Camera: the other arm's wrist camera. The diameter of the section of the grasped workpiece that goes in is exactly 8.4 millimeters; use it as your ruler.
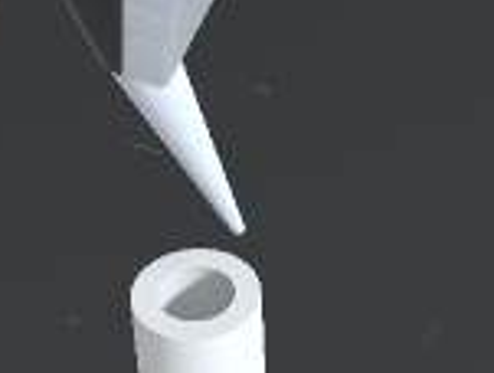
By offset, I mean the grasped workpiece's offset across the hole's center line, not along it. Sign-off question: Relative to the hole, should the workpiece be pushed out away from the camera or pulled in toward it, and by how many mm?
In toward the camera, 9.7 mm

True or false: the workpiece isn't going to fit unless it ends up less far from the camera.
True

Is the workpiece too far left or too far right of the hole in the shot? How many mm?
Right, 6.1 mm

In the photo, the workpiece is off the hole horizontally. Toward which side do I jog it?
The left side

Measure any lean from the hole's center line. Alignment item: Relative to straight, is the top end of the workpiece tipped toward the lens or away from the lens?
The top end is tipped 7° toward the lens.

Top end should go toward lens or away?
away

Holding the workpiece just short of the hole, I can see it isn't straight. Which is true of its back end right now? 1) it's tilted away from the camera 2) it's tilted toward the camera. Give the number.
2

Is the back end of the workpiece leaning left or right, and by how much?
Left, 17°
